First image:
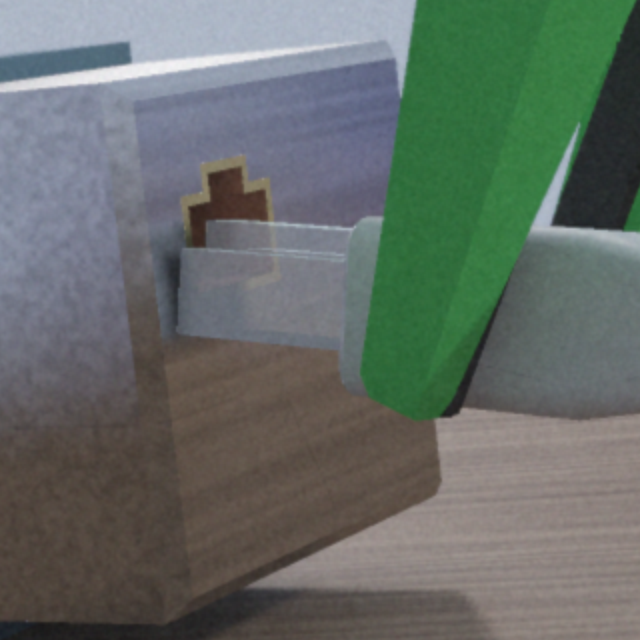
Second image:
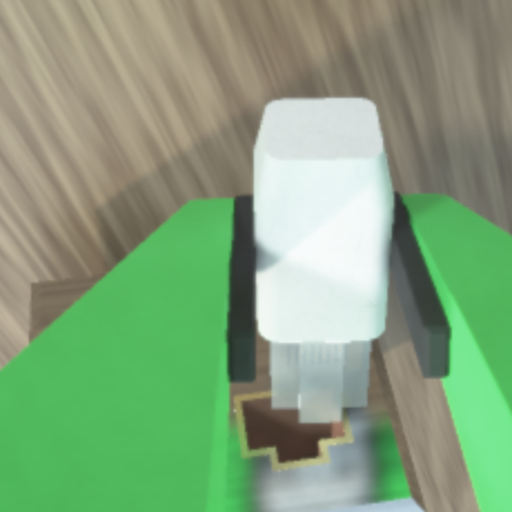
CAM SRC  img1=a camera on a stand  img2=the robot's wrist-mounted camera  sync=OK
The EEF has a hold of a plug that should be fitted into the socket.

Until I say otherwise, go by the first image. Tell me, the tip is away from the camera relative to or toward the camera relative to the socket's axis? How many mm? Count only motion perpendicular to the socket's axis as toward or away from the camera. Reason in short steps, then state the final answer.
The first image: tip at (217, 289), socket at (232, 239)
The second image: tip at (317, 387), socket at (292, 418)
Let g be the gap along the axis, d the offset away from the first image's camera, and s the offset downward in the first image
s ≈ 3.9 mm
In the first image it looks -1.4 mm out along the axis: 0.85 g + 0.53 d - 0.01 s = -1.4
In the second image it looks 3.1 mm across the axis (right is positive): -1.0 d - 0.06 s = 3.1
Solving: g = 0.5 mm, d = -3.3 mm
So: Toward, 3.3 mm
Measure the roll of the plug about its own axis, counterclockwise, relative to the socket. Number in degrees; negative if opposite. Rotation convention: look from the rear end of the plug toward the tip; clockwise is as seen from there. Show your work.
Across its tip, its midline runs from (214, 345) to (220, 233)
Matched to the socket, that would run from (218, 344) to (216, 234)
So it's rolled about 8° clockwise
So: -8
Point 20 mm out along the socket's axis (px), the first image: (455, 226)
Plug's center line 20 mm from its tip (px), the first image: (443, 310)
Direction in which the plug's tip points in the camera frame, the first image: [-0.87, -0.09, 0.49]
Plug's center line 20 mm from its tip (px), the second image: (319, 270)
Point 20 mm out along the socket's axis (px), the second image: (292, 317)
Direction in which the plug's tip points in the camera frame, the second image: [0.02, 0.83, 0.56]
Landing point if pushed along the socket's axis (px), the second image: (317, 390)
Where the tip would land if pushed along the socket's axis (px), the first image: (212, 289)
